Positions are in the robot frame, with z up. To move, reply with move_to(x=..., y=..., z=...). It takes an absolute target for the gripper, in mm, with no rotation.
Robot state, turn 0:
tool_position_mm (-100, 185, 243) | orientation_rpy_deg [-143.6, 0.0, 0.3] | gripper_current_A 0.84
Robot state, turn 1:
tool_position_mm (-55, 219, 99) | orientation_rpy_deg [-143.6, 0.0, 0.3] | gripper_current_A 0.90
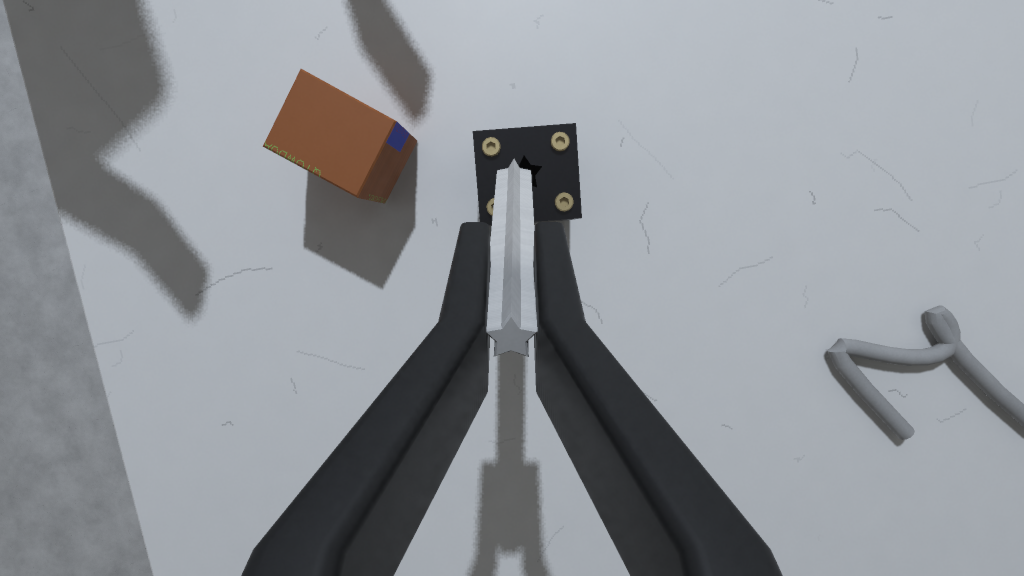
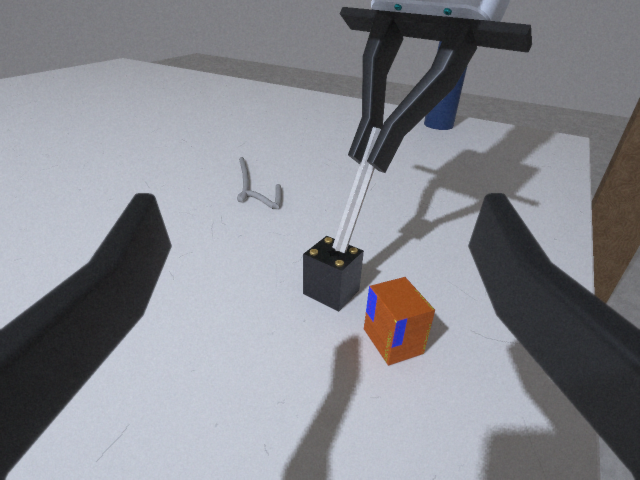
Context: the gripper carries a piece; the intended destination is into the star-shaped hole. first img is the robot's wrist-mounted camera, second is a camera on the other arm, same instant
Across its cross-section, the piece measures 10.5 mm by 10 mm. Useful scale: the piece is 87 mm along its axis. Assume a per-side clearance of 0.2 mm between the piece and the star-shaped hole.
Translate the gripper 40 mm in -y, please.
move_to(x=-55, y=179, z=99)

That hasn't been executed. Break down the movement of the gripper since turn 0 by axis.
(45, 34, -144)

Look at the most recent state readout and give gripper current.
0.90 A

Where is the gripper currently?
(-55, 219, 99)
